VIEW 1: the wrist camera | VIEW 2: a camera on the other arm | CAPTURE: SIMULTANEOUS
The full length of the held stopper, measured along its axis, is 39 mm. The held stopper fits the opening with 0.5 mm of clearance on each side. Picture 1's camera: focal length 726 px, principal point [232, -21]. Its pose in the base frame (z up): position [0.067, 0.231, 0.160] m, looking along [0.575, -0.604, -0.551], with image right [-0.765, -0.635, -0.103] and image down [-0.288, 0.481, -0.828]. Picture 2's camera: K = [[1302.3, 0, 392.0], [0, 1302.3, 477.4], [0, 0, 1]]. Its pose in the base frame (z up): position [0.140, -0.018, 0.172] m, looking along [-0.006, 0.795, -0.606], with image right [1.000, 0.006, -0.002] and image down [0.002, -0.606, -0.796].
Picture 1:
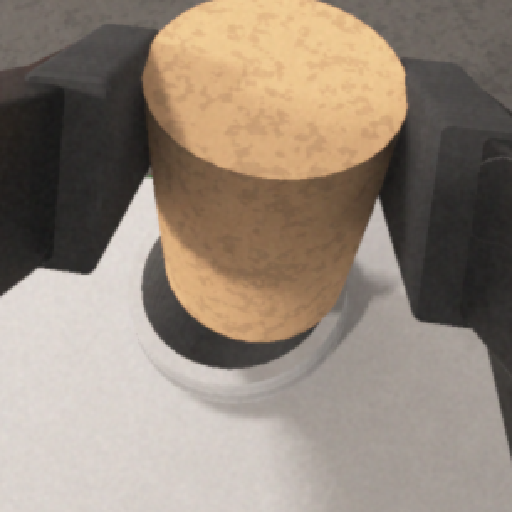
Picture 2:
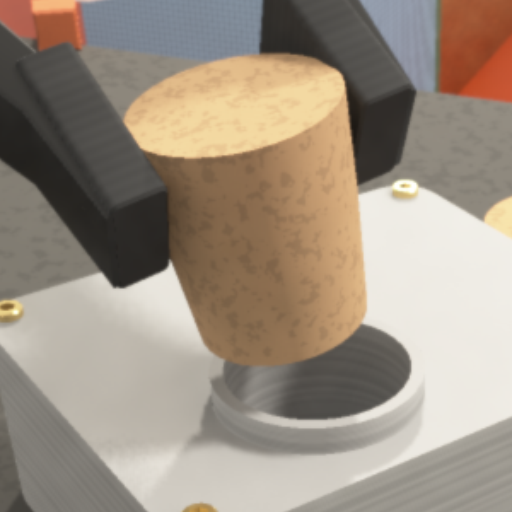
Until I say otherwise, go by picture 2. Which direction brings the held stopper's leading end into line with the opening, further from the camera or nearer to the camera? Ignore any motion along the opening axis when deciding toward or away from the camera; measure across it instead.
nearer

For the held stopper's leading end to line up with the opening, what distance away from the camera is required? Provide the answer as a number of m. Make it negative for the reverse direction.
-0.0006

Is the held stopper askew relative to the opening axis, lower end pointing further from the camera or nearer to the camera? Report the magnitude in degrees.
further, 3.2°

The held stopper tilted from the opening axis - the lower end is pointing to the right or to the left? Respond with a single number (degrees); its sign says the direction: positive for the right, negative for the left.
8.2
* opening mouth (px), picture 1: [236, 272]
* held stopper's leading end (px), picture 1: [255, 252]
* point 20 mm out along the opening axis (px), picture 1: [224, 196]
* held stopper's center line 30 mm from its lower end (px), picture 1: [269, 123]
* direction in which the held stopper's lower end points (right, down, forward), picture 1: [-0.05, 0.81, 0.58]
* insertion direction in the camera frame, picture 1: [0.10, 0.83, 0.55]
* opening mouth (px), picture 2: [317, 366]
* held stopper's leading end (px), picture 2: [283, 315]
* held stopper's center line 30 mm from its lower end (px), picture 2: [246, 158]
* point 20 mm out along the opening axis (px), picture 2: [312, 265]
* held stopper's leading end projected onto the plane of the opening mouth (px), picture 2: [286, 365]
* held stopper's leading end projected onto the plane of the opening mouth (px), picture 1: [260, 290]

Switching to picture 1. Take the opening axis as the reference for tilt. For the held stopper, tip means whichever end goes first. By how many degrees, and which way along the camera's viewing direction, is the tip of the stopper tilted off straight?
3.0° away from the camera

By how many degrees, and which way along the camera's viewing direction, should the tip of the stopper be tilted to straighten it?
3.0° toward the camera
